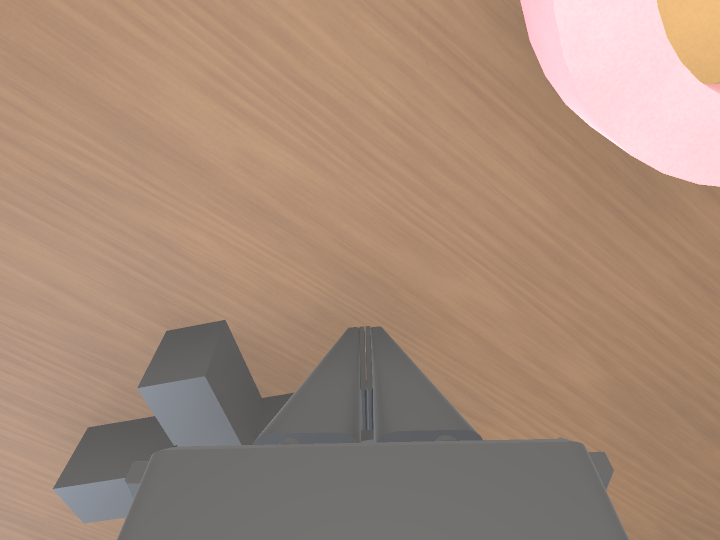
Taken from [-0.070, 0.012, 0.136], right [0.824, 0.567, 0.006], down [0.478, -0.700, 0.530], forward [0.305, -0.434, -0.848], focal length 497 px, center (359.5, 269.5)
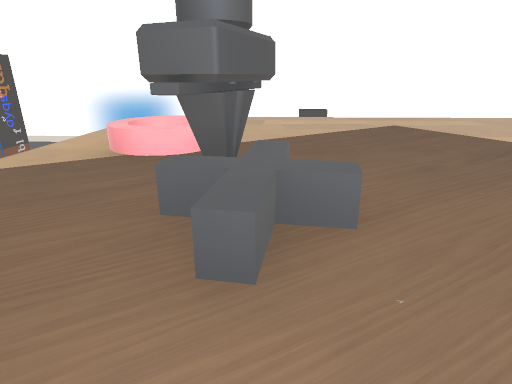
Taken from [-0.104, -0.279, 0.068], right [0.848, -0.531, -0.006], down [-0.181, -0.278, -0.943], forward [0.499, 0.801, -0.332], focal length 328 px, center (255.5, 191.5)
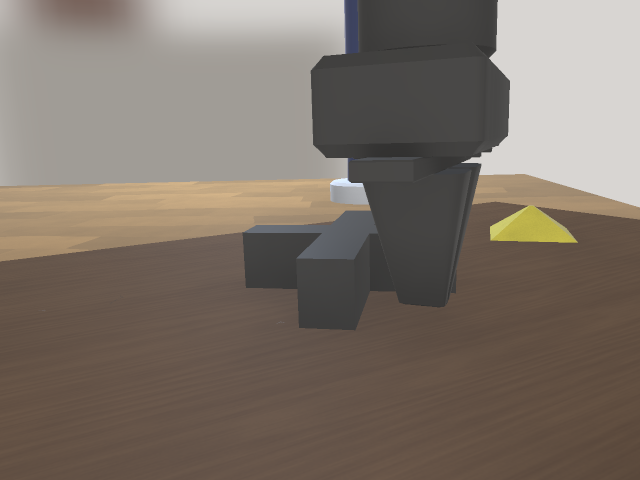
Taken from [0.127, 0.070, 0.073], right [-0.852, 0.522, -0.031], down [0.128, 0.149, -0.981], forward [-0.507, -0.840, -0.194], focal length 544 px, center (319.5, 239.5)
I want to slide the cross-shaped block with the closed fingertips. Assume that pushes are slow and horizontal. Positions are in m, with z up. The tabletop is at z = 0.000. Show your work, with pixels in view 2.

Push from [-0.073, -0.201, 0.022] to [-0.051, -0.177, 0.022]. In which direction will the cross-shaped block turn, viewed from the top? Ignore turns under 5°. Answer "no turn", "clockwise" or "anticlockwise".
Center of mass: [257, 188]
Path: [202, 251] to [231, 208]
Looking along the push, its line passes 0.001 m left of the center of mass.
That leaves almost no lever to turn it.
Answer: no turn
